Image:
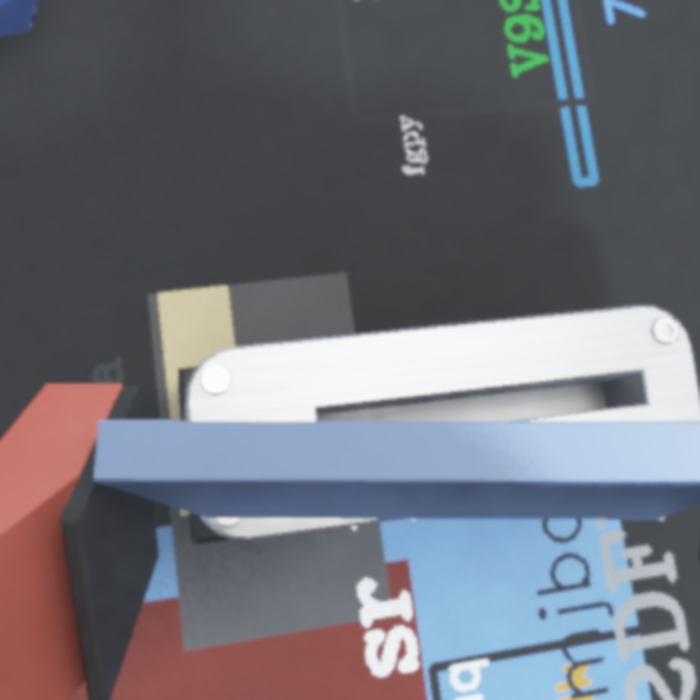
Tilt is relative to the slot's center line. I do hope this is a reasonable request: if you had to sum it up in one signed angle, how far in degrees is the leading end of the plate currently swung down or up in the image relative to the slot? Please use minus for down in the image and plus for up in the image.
-4°

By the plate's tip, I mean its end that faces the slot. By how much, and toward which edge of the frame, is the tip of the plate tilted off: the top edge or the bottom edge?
4° toward the bottom edge

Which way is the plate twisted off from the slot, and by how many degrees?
Clockwise, 8°

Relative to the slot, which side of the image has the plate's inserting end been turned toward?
Right

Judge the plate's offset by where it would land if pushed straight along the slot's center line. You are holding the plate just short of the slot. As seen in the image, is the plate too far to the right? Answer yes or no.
No

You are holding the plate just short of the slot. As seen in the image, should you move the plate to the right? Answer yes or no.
Yes

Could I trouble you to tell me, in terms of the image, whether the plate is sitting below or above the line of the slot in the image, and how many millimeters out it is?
Below, 16.9 mm

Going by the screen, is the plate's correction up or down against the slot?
The correction is up on the screen.
